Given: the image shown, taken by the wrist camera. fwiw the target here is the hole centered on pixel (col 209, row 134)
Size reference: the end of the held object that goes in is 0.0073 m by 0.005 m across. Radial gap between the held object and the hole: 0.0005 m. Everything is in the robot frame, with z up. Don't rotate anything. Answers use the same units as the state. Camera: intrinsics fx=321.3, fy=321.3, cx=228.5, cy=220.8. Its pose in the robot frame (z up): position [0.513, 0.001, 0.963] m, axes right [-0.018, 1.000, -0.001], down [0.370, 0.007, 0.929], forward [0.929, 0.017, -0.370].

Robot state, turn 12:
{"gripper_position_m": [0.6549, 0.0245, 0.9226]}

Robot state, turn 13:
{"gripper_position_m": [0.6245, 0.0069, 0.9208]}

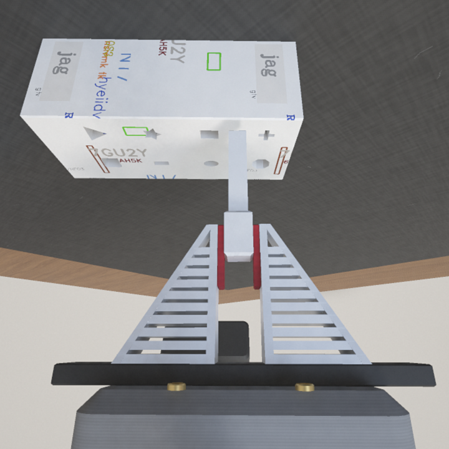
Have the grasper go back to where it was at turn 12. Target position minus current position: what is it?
[0.0304, 0.0176, 0.0018]
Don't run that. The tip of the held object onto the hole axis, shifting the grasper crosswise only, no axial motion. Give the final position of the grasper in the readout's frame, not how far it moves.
[0.6360, -0.0056, 0.9208]
